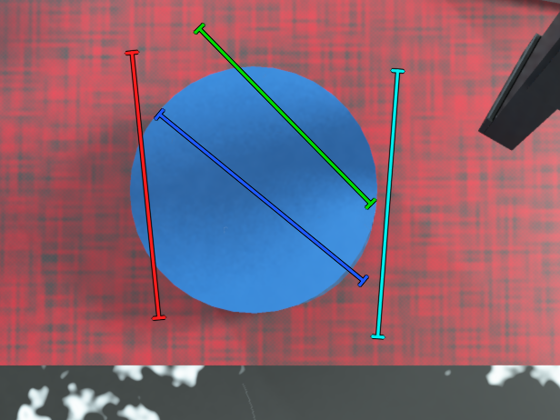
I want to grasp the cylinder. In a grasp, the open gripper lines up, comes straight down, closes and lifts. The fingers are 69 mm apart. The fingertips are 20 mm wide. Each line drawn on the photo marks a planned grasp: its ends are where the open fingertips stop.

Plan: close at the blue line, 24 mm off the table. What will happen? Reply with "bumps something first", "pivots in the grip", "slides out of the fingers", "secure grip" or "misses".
secure grip
